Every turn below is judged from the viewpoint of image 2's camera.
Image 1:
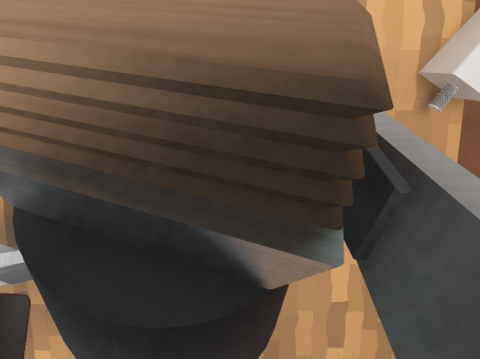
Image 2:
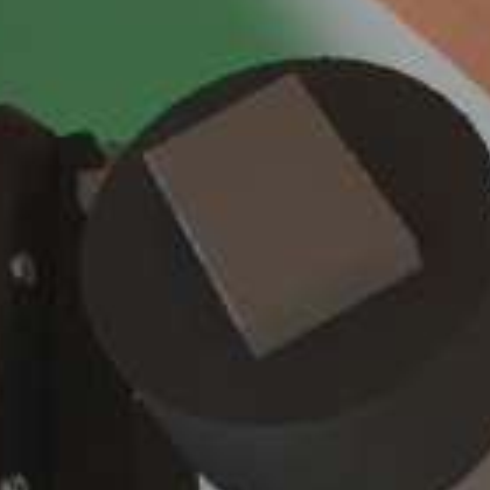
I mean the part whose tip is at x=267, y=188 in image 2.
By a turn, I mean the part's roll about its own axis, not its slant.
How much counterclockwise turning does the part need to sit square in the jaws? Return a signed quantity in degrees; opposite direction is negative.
-22
